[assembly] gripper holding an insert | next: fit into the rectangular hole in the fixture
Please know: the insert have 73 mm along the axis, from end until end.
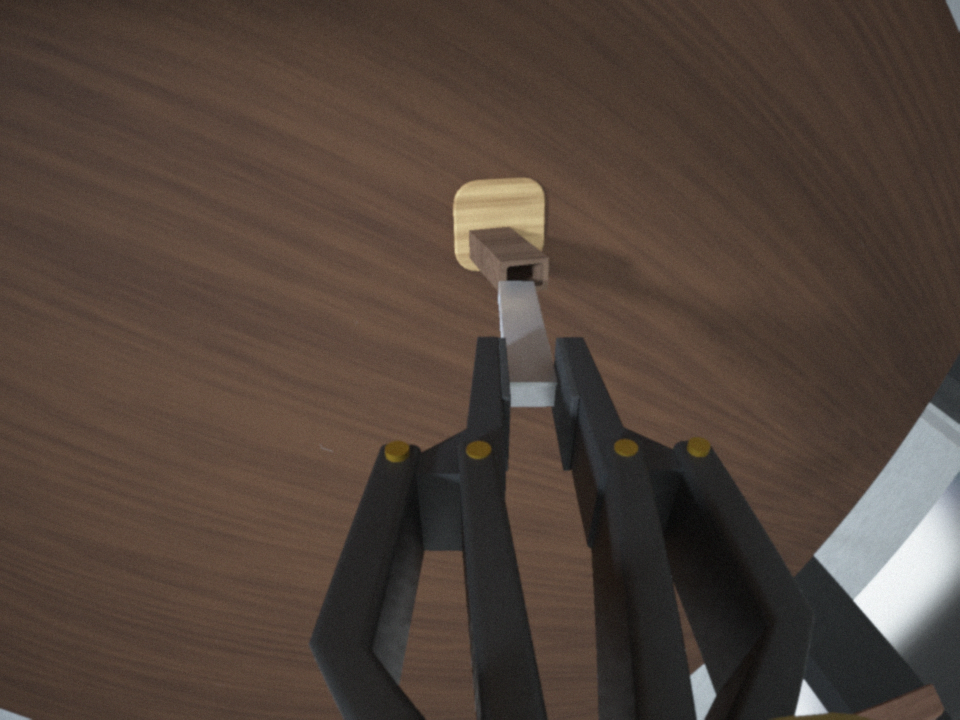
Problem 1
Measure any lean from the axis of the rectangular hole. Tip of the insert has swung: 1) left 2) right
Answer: 2

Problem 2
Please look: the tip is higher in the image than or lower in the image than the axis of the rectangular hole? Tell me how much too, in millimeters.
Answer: 4 mm lower

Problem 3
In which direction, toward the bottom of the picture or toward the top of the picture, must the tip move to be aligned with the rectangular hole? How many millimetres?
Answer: 4 mm up

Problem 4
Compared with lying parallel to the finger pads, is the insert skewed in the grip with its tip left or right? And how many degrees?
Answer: 0.0°
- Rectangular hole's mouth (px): (525,276)
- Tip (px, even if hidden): (516,289)
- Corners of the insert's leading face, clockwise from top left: (499,281), (532,281), (531,298), (499,297)
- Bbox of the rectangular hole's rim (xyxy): [506, 262, 543, 290]
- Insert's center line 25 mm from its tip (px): (520,317)
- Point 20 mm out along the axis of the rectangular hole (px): (545,295)
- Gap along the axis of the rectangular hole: 3 mm
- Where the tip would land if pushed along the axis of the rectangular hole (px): (513,287)
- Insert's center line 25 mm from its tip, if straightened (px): (540,316)
